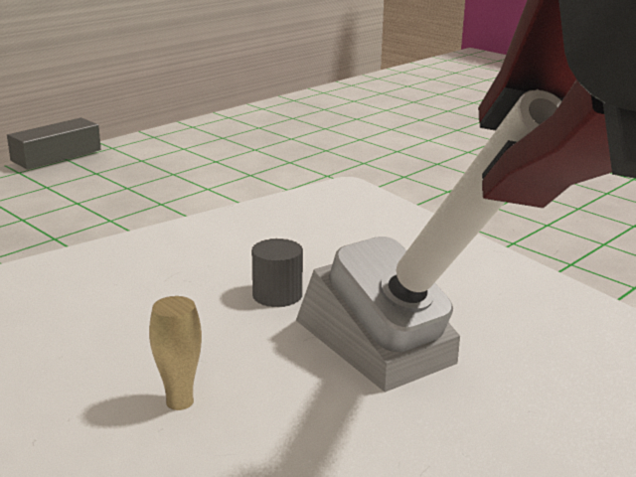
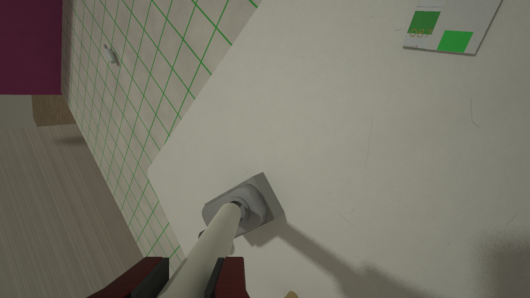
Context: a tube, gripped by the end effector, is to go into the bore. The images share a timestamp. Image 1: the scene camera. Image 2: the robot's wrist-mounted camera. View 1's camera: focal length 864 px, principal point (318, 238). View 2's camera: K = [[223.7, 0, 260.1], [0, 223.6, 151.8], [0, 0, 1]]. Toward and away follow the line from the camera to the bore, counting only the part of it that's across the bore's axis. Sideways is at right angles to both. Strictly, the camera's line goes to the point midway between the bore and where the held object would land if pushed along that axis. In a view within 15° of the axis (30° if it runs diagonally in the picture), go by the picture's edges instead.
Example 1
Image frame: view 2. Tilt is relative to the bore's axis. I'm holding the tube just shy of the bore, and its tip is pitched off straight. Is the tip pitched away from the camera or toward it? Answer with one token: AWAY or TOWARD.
AWAY
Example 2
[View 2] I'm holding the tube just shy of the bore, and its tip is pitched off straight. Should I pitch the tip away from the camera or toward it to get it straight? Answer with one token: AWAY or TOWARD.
TOWARD
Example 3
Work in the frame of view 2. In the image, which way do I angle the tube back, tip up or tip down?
Tip down
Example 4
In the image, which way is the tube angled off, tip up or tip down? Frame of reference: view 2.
Tip up
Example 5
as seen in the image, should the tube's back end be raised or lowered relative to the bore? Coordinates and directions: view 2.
it should be raised.
